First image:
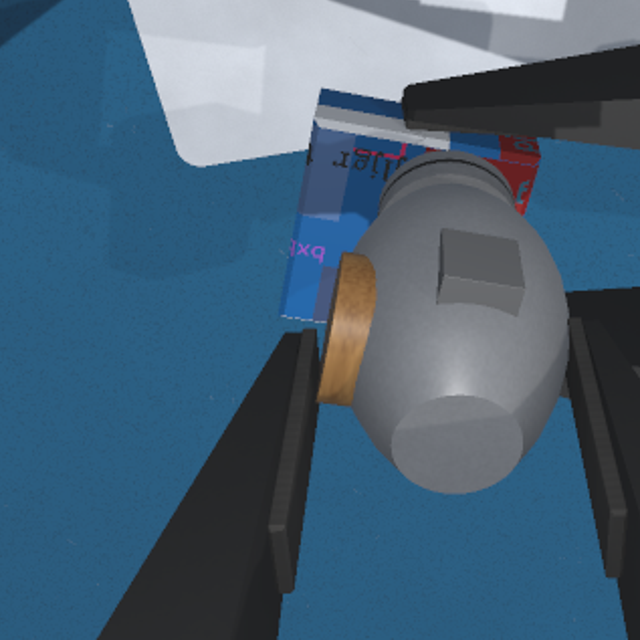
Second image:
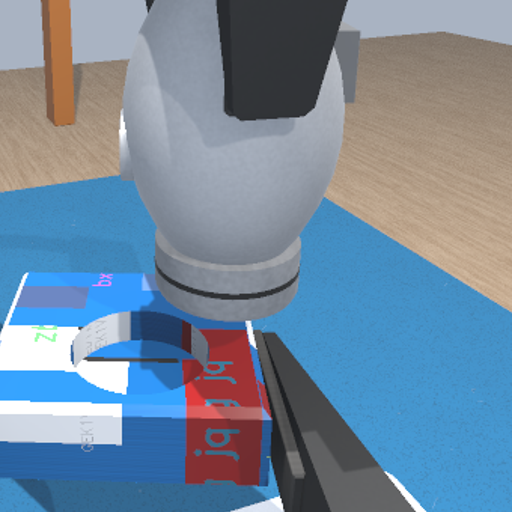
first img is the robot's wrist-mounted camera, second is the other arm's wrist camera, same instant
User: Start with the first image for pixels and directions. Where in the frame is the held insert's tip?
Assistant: (446,206)
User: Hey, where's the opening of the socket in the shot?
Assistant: (438,237)
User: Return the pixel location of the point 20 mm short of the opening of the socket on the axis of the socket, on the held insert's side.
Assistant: (439,293)
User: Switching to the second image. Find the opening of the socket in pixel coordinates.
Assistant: (139,348)
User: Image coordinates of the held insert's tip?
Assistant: (225,284)
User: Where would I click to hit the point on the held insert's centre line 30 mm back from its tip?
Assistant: (230,140)
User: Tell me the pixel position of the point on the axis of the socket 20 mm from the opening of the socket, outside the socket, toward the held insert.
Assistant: (138,260)
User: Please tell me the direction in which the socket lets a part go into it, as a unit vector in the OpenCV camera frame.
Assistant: [0.01, 0.96, 0.29]
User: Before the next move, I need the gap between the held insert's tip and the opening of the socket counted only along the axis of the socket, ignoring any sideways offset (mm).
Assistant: 13.7 mm
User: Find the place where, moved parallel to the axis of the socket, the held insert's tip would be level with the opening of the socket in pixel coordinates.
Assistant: (223,344)
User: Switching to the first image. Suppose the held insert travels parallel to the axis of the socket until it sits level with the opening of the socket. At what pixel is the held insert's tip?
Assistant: (445,171)
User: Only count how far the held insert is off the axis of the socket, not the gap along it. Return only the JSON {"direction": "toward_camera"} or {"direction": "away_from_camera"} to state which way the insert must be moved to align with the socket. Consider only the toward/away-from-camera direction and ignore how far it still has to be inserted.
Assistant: {"direction": "away_from_camera"}
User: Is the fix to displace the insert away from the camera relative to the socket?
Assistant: Yes
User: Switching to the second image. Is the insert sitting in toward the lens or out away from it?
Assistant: out
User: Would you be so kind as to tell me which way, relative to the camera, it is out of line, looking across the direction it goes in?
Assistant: Away from the camera
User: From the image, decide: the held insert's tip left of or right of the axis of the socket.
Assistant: Right
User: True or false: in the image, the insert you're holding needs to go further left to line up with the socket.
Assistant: True
